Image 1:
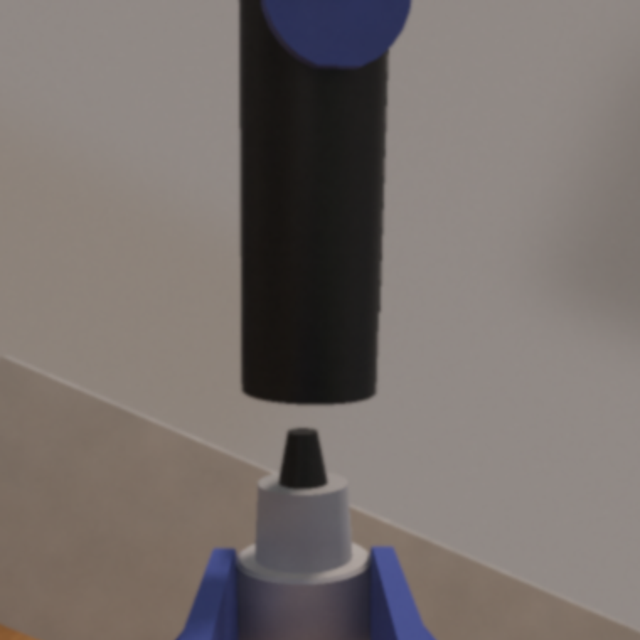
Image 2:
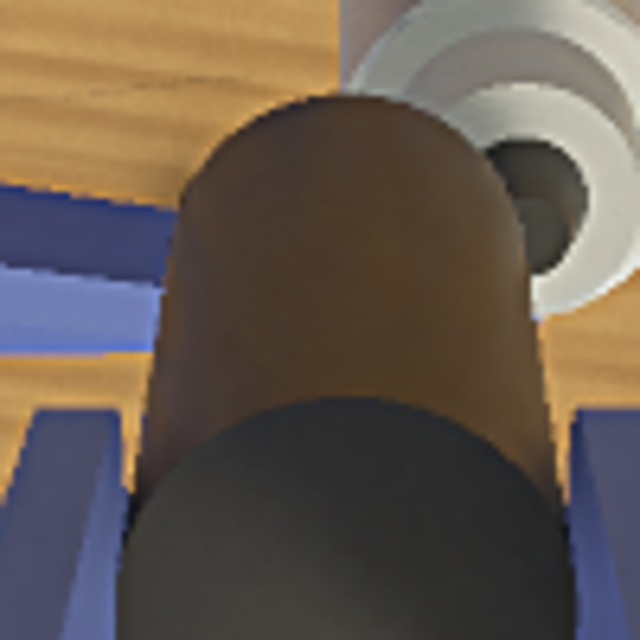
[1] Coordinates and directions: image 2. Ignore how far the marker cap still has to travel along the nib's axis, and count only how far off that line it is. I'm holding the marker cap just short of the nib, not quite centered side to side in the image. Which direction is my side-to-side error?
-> Leftward.
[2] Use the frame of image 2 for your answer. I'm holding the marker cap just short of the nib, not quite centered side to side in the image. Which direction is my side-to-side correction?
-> Rightward.
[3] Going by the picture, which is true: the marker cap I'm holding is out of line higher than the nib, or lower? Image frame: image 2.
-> higher
